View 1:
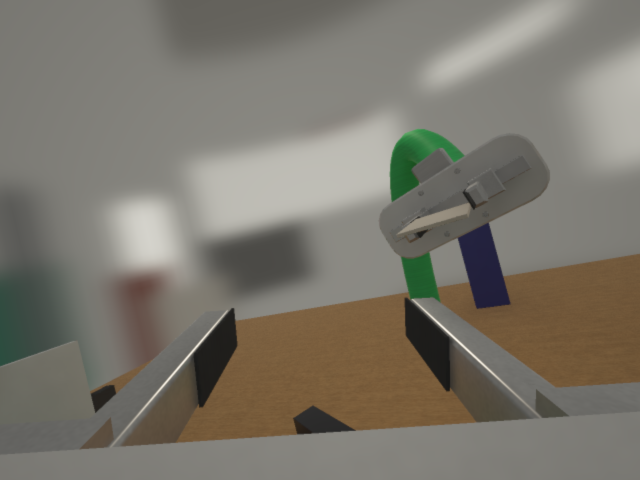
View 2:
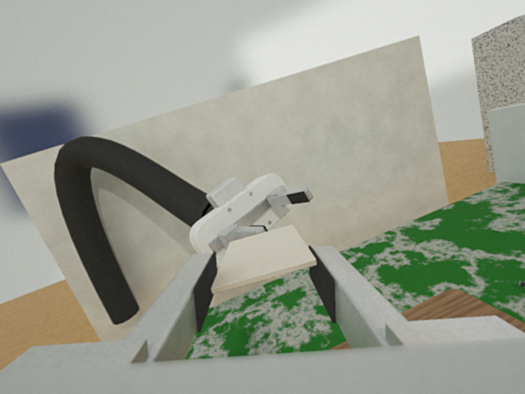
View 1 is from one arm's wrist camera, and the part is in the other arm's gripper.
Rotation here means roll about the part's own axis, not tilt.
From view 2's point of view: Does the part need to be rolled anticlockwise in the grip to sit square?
No

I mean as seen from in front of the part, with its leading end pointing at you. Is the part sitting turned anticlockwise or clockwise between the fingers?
Clockwise

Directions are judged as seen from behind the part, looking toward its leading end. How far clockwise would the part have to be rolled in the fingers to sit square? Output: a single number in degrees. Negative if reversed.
12.6
